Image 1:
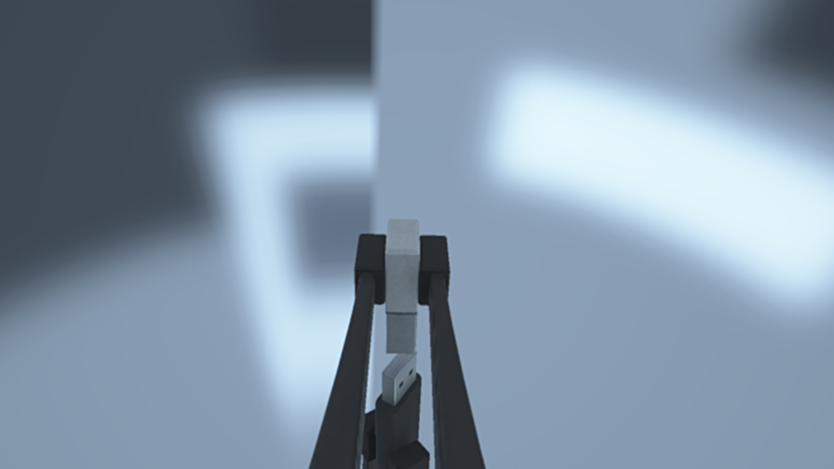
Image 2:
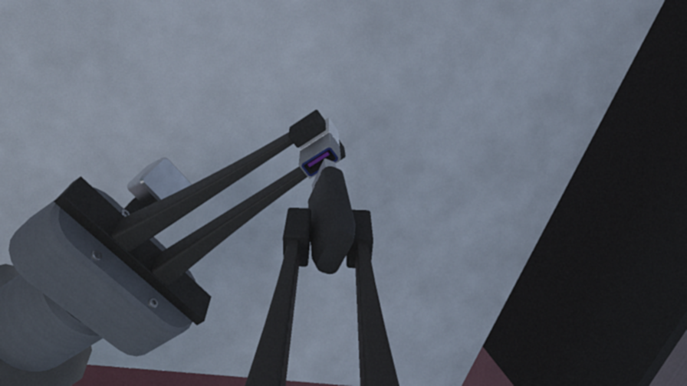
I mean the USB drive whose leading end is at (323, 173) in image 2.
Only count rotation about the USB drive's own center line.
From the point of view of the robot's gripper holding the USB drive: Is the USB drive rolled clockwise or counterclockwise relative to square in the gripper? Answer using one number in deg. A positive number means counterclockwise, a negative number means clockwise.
-23

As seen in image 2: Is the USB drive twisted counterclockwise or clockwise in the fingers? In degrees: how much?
clockwise, 23°

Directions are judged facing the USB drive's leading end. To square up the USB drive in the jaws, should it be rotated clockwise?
yes
